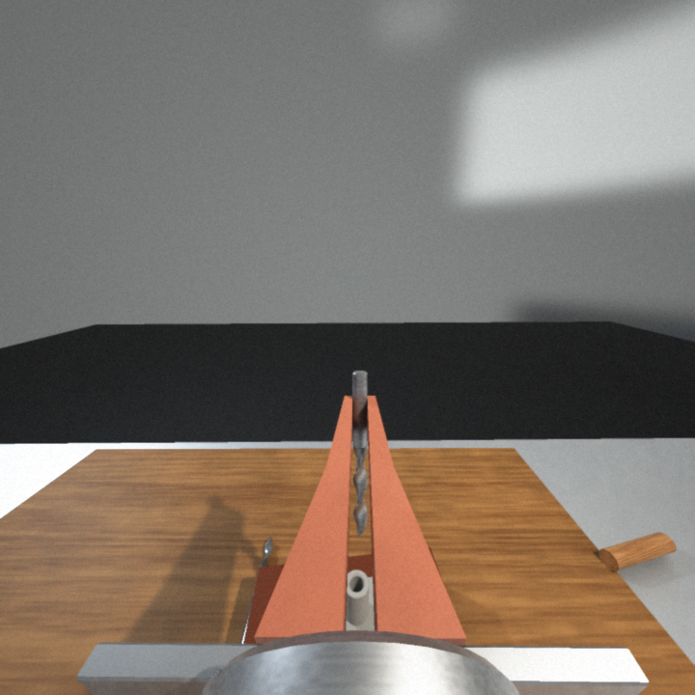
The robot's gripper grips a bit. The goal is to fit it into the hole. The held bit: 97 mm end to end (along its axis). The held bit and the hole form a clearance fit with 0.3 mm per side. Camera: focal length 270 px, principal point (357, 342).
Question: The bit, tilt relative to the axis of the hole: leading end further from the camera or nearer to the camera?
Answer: nearer
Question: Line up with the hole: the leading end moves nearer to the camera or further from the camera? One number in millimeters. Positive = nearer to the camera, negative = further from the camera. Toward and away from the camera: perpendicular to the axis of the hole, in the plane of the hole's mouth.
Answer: 0.4
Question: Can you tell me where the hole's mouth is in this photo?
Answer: (356, 583)
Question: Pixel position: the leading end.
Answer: (360, 530)
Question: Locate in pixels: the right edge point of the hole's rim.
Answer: (363, 582)
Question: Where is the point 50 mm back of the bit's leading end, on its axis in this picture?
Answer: (360, 451)
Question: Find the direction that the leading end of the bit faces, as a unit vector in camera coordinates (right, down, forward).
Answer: [0.00, 0.99, 0.11]
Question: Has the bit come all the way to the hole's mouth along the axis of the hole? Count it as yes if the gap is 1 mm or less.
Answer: no
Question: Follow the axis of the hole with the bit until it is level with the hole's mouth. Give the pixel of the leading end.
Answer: (360, 582)
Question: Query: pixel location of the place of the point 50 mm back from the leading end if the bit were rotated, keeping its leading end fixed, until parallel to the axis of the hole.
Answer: (360, 461)
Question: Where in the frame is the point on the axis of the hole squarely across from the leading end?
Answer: (356, 530)
